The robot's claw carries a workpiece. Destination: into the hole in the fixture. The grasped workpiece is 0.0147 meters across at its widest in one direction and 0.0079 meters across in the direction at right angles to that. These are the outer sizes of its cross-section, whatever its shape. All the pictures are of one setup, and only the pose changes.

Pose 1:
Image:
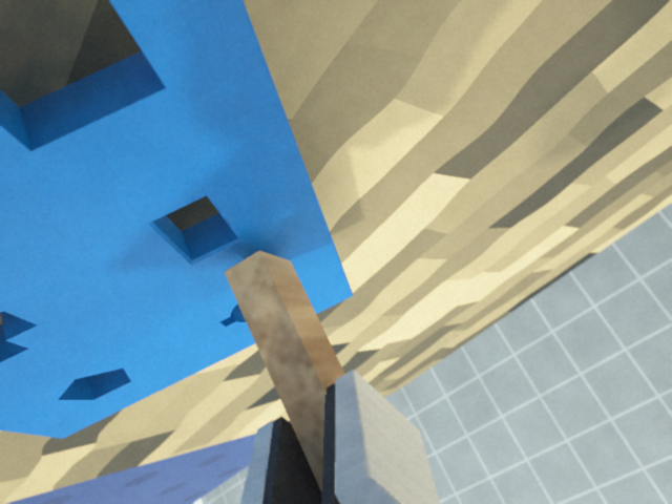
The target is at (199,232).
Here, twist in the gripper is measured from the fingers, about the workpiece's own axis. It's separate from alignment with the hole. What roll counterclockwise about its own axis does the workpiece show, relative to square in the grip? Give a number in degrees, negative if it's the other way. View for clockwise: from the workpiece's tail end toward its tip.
-9
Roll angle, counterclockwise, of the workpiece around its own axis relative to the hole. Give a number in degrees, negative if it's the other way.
14
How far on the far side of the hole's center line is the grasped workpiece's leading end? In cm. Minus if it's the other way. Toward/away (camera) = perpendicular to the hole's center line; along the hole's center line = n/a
1.4
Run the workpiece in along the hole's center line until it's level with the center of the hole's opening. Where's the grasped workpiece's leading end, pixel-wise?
(253,254)

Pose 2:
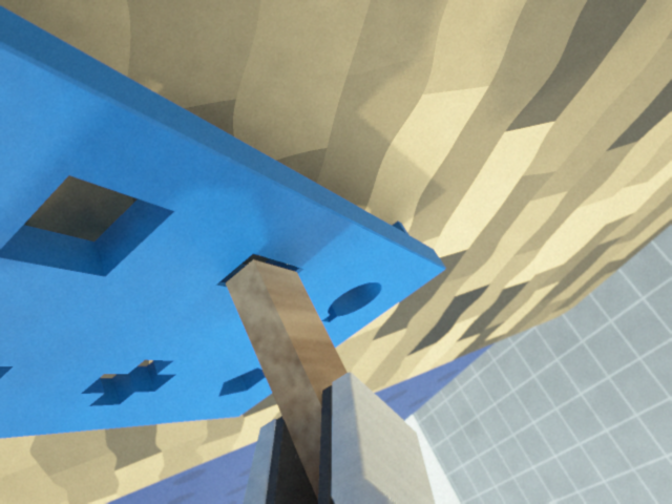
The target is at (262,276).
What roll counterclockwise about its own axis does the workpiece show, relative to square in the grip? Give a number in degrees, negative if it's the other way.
1
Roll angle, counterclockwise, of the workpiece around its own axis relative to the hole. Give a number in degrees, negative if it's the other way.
0
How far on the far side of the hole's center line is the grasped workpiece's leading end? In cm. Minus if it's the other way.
0.0
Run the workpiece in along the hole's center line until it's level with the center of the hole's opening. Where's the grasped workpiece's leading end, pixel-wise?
(262,276)

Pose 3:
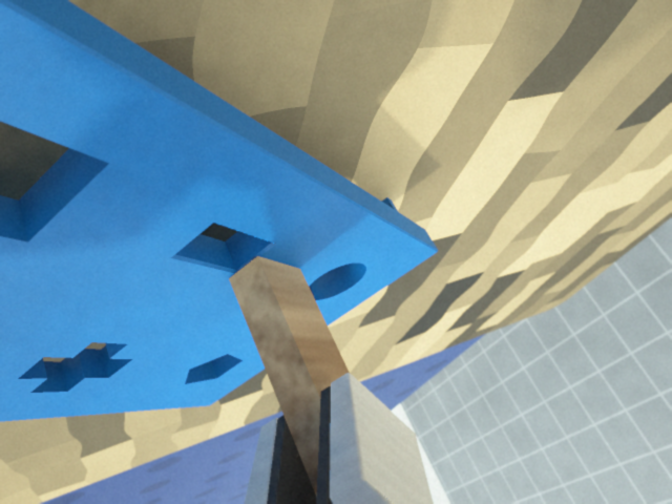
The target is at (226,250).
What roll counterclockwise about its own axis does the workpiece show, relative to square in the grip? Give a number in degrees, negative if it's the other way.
0
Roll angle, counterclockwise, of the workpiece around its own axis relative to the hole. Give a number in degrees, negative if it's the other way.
0
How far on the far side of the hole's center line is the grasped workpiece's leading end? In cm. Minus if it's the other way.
1.4
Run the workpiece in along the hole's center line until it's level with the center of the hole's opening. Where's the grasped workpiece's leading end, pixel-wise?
(265,272)

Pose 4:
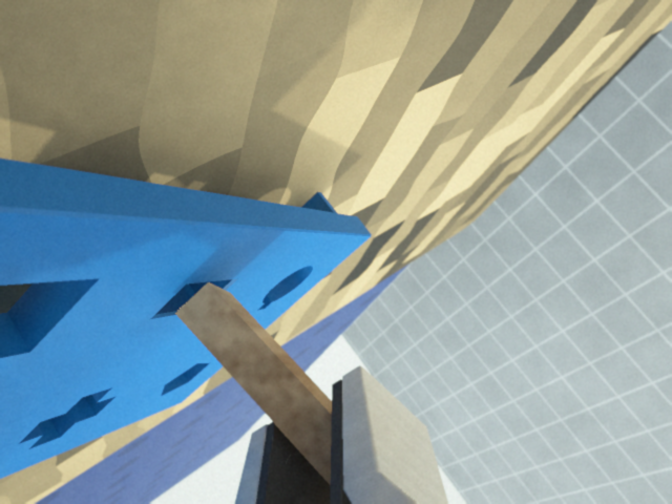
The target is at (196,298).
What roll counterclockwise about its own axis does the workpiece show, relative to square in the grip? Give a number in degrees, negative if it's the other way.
-22
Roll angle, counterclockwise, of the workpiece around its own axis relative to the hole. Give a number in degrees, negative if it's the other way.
-21
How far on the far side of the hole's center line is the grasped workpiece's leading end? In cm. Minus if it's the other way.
-0.3
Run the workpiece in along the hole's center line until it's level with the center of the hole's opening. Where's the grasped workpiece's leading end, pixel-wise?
(197,292)

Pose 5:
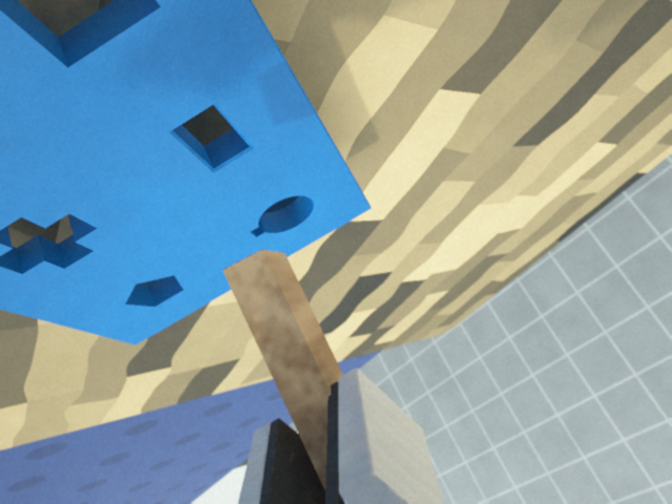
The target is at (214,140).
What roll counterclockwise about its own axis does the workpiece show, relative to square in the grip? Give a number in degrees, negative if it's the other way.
-12
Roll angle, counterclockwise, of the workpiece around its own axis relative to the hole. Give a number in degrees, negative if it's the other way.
1
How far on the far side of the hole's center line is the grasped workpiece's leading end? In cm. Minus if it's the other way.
0.0
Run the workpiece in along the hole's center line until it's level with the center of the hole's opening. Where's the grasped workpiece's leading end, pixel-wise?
(205,145)

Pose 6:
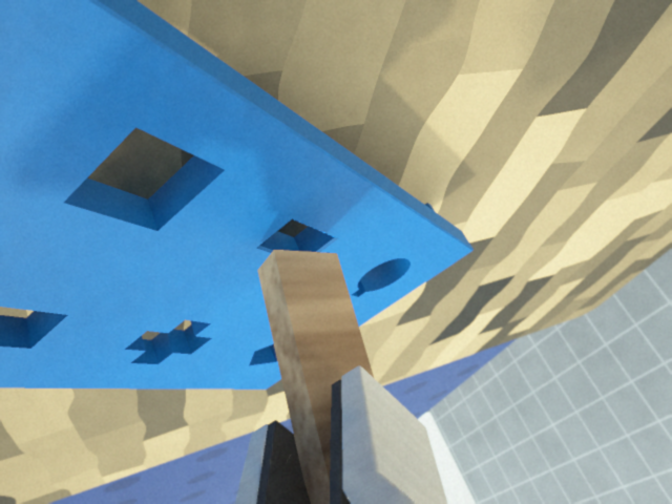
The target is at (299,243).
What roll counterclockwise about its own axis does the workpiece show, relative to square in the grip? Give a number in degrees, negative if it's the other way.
26
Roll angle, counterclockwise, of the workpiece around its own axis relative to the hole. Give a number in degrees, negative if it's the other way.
24
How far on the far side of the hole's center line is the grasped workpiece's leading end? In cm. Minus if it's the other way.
-0.4
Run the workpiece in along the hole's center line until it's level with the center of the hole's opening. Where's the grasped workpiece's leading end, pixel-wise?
(287,238)

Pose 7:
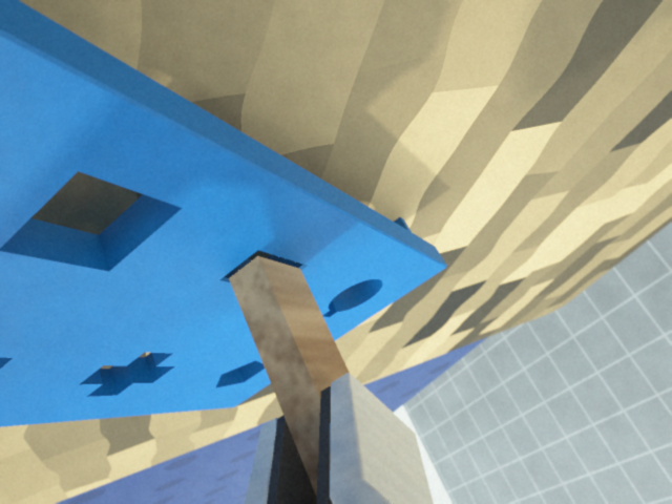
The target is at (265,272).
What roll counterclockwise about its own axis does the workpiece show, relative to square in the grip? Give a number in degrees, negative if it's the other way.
0
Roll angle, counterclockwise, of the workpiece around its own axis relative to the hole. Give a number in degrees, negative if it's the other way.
0
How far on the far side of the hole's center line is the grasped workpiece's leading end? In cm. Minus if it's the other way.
0.0
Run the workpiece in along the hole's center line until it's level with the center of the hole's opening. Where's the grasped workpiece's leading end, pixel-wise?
(265,272)

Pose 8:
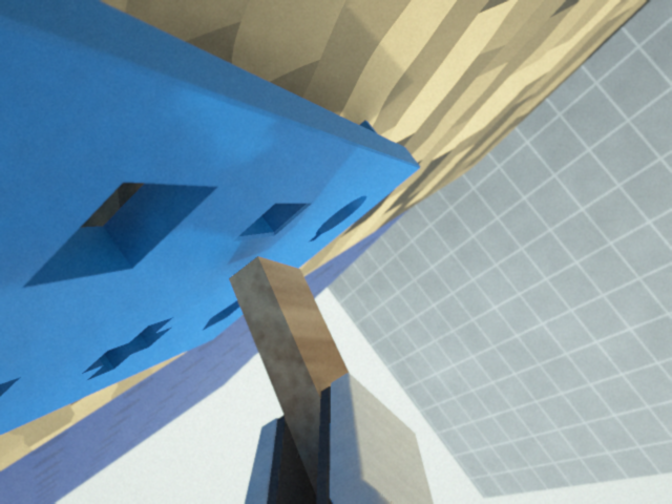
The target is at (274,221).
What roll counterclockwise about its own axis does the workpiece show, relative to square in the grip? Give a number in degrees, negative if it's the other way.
0
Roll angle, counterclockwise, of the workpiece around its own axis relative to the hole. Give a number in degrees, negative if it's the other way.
0
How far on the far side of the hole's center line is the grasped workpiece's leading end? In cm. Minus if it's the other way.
1.2
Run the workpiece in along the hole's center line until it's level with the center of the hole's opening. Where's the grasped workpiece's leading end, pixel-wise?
(252,254)
